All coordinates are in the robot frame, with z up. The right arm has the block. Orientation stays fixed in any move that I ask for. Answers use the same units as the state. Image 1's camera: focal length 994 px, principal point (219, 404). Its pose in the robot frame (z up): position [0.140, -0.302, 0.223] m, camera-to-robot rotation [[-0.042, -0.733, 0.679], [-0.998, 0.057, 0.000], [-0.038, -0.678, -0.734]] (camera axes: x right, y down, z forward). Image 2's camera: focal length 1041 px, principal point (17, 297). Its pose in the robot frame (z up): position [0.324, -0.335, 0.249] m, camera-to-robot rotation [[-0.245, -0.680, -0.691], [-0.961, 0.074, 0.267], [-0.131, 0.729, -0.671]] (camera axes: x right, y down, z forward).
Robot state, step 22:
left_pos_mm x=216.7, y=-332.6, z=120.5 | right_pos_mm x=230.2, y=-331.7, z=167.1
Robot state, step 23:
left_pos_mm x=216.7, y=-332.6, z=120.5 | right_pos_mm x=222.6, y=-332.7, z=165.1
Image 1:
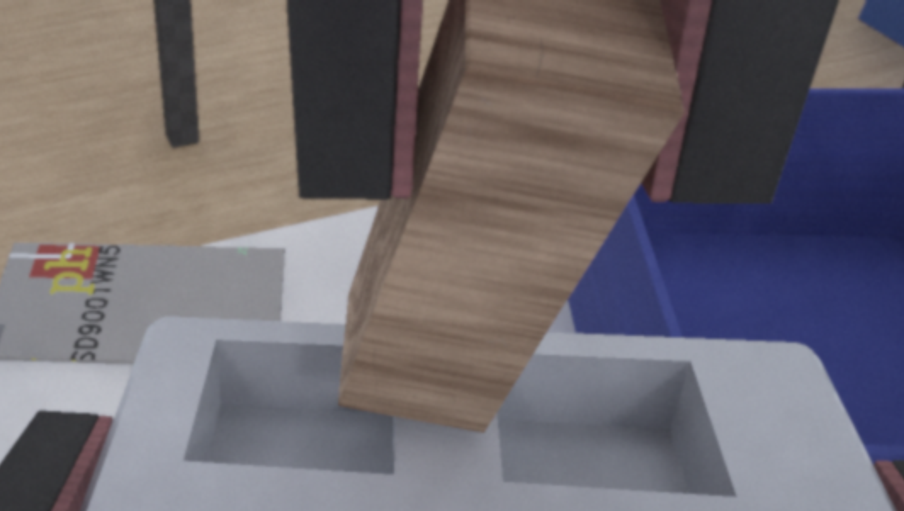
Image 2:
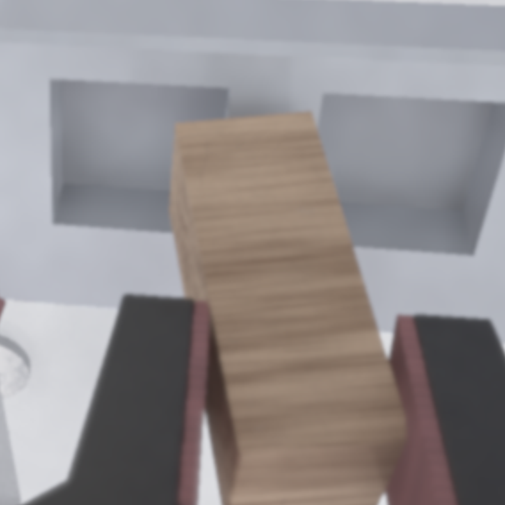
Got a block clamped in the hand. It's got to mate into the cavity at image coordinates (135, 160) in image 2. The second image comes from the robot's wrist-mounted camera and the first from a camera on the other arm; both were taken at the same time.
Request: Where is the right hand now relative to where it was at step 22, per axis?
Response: x=-7.6, y=-1.0, z=-2.0
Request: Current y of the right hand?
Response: -332.7 mm
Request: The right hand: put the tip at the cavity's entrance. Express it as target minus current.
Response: x=-1.4, y=14.8, z=-4.6
